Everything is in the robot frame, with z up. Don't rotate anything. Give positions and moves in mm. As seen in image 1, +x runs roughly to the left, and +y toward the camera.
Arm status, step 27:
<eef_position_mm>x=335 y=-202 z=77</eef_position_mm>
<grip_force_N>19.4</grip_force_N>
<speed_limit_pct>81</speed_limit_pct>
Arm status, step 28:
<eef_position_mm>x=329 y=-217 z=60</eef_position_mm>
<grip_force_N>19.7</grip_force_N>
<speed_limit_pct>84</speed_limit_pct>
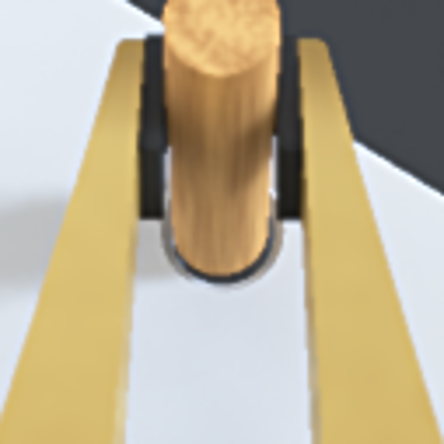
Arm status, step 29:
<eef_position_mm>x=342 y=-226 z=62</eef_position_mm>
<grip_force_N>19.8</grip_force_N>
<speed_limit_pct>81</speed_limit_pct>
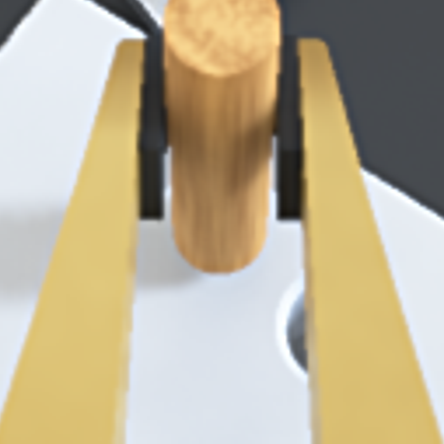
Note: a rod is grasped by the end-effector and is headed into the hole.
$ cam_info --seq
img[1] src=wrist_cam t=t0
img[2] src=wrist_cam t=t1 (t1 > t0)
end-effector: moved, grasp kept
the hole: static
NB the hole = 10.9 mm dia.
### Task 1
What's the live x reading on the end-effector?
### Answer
342 mm
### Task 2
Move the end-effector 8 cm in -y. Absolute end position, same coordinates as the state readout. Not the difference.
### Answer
x=342 y=-306 z=62
